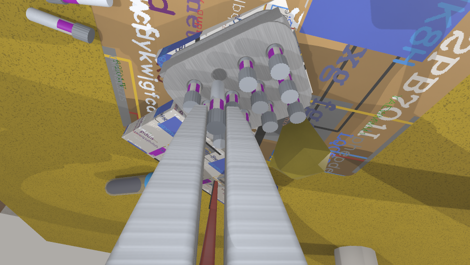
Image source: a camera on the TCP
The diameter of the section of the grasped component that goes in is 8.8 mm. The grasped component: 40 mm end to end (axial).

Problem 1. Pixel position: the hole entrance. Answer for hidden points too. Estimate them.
[219, 75]
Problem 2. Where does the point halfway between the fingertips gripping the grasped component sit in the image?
[216, 114]
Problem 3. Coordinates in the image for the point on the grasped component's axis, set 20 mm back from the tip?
[217, 104]
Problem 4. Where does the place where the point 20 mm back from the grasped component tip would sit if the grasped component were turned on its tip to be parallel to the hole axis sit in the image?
[217, 104]
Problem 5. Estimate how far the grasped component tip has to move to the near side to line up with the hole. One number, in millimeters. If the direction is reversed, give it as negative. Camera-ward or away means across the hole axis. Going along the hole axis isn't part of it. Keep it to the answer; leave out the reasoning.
3
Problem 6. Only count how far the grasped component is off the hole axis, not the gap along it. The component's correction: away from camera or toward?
Toward the camera.
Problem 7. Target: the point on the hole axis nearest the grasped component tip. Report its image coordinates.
[219, 81]
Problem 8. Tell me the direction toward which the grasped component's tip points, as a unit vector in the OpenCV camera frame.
[-0.02, -0.72, 0.69]
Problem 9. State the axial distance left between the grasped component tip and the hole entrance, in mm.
7
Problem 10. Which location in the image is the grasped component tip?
[218, 84]
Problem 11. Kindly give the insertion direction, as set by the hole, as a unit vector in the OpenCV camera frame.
[-0.02, -0.72, 0.69]
